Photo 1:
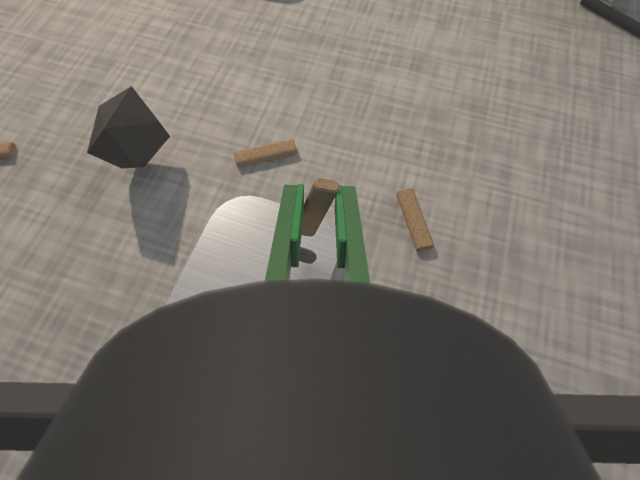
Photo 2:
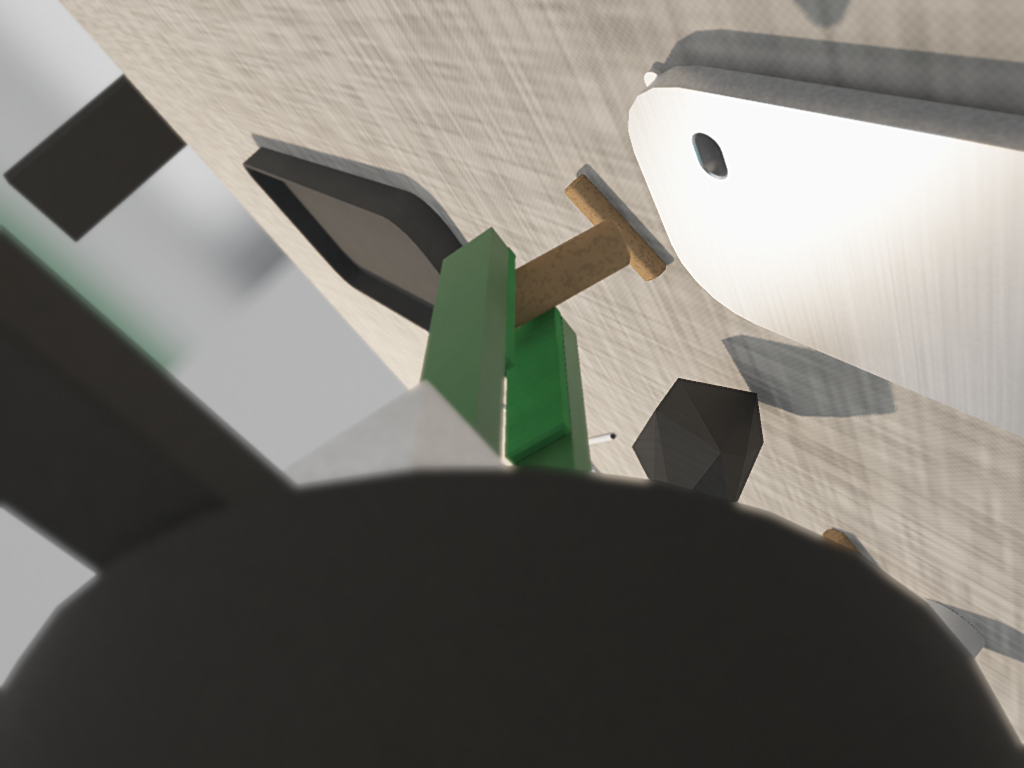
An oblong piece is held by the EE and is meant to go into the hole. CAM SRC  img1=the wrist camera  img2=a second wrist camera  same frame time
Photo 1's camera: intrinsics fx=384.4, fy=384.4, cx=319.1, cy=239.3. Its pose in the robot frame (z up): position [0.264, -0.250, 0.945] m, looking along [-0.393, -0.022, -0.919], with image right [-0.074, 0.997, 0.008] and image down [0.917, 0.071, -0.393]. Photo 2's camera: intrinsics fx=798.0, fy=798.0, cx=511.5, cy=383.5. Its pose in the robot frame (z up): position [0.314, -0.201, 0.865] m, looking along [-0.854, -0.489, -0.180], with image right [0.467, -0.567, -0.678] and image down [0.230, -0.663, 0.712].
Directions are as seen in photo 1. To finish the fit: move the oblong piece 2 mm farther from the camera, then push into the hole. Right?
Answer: Not yet. That move goes the wrong way. Swing the oblong piece's back end 15.5° left and 4.2° closer to the camera, pivoting on its leading end. Roll it 18.3° clockwise, as seen from its back end. Move the oblong piece 2 mm closer to the camera. Then slide it straight in.
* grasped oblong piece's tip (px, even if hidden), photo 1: (304, 230)
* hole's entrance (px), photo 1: (305, 255)
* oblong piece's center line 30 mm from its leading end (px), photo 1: (327, 184)
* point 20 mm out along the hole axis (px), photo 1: (303, 236)
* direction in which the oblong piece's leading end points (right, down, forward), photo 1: [-0.27, 0.46, 0.85]
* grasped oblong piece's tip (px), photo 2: (620, 240)
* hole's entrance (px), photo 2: (709, 156)
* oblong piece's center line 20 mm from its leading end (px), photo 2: (517, 298)
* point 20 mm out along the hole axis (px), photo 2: (631, 237)
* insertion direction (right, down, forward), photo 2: [0.68, -0.71, 0.18]
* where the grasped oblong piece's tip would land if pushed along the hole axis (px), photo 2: (701, 156)
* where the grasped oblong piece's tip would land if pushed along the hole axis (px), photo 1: (305, 251)
